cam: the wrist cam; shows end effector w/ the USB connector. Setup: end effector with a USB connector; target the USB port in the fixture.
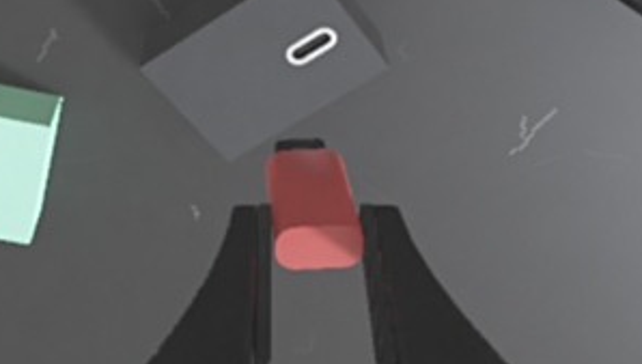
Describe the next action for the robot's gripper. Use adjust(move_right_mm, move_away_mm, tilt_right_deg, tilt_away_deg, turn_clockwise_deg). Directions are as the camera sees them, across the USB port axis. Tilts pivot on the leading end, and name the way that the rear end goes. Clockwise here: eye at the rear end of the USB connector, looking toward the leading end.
adjust(3.9, -3.4, -3, 10, -35)

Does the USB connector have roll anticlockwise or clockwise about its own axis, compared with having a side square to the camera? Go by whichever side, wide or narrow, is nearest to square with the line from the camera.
Clockwise

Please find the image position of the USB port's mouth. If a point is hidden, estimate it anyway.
[311, 46]

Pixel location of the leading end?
[299, 145]

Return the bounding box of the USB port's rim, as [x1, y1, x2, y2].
[291, 32, 331, 60]

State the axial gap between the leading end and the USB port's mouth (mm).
24.1 mm

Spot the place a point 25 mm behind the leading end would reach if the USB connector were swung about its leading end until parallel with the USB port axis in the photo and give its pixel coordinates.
[309, 262]

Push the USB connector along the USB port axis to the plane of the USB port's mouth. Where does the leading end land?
[292, 63]

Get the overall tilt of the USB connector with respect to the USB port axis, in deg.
11°
